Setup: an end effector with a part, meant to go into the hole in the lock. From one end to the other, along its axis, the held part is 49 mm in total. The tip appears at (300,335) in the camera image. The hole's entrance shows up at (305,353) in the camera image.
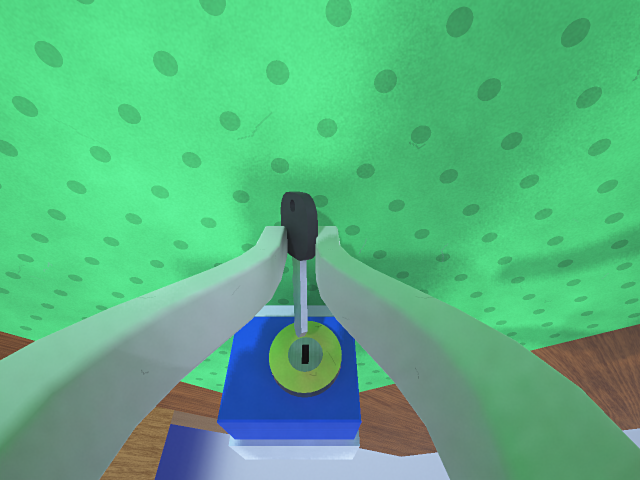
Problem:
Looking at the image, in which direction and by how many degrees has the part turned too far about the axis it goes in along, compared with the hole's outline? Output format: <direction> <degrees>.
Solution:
counterclockwise 28
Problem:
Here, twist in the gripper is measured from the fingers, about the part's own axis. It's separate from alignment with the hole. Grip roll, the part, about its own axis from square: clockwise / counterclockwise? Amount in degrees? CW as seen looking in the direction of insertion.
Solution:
Counterclockwise, 28 degrees
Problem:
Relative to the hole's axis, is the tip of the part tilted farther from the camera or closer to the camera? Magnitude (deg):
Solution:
Closer, 34 degrees
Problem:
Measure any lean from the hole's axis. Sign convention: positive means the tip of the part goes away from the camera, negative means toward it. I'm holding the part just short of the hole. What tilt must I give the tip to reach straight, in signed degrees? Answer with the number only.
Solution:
34
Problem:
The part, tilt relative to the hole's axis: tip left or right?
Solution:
Left
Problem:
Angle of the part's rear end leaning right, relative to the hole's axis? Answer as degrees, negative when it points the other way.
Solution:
4
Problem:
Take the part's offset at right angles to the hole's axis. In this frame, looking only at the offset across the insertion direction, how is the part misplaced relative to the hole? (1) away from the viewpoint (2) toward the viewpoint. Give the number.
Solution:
1
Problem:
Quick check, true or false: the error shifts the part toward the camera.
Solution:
False
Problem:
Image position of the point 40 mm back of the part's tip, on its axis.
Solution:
(297,221)
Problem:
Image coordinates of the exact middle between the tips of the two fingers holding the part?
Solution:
(301,240)
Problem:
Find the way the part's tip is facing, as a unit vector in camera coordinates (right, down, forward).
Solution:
[0.00, 0.97, 0.24]
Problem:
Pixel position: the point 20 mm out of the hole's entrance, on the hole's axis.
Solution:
(303,329)
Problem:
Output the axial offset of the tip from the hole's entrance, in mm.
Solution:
12 mm
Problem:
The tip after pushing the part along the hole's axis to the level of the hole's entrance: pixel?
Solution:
(301,349)
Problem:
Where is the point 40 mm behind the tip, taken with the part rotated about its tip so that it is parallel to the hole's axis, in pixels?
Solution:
(292,264)
